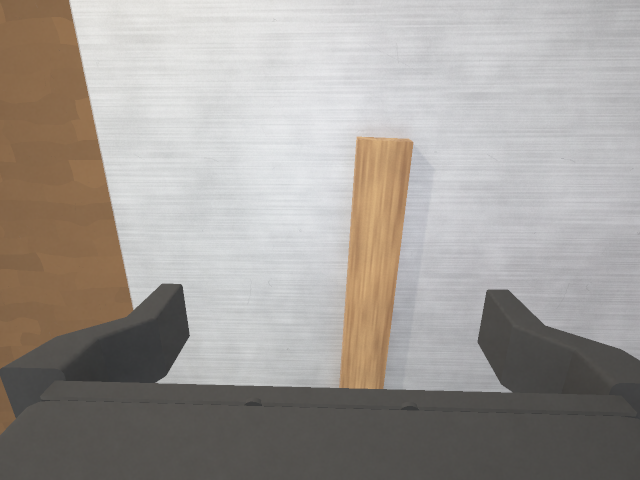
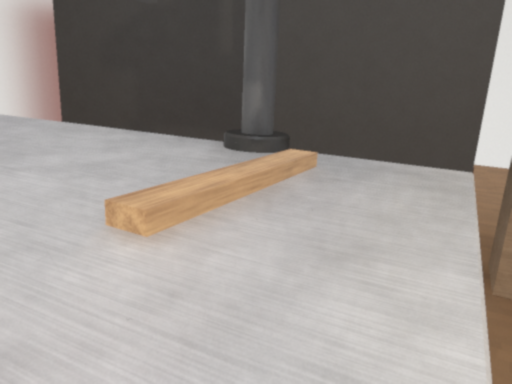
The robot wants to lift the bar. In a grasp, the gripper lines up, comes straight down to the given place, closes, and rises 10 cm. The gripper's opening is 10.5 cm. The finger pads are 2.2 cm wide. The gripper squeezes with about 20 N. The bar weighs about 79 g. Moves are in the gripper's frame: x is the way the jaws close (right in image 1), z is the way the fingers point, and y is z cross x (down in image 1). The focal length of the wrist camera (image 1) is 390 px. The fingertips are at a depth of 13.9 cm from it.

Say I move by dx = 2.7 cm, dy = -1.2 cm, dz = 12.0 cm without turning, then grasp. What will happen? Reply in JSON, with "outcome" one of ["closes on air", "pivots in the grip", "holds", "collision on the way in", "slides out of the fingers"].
{"outcome": "holds"}

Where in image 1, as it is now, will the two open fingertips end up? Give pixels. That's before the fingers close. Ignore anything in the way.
(292, 194) and (460, 196)

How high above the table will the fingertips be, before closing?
1.1 cm

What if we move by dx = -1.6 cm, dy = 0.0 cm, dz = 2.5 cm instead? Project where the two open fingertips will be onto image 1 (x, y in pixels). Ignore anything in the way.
(168, 278) and (420, 283)

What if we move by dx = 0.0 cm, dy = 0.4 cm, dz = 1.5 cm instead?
(200, 300) and (466, 305)

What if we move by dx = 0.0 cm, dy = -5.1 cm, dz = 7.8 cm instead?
(228, 138) and (442, 139)

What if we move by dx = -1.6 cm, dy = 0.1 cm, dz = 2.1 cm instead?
(166, 286) and (423, 291)

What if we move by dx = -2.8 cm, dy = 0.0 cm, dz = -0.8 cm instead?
(97, 321) and (404, 328)

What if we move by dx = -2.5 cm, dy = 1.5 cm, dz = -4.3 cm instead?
(45, 440) and (433, 453)

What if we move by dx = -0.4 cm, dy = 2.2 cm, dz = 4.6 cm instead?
(216, 299) and (432, 303)
